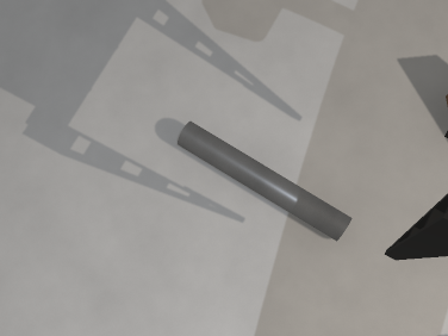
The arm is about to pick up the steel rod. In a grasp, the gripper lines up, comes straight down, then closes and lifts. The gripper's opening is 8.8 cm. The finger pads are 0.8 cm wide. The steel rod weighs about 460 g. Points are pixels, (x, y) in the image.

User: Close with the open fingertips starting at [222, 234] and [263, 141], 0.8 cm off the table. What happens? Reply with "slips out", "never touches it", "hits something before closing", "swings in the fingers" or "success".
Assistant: success
